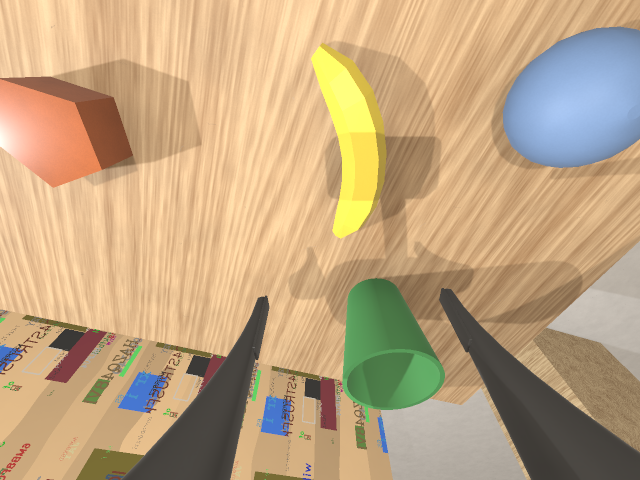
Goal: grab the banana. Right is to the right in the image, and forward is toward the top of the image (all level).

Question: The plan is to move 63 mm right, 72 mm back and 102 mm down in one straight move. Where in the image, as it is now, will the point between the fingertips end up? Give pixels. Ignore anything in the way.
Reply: (406, 279)

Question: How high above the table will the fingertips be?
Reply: 16 mm

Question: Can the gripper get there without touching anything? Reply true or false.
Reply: false

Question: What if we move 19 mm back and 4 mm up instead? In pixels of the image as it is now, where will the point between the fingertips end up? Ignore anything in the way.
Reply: (351, 332)

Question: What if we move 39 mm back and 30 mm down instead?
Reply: (344, 311)
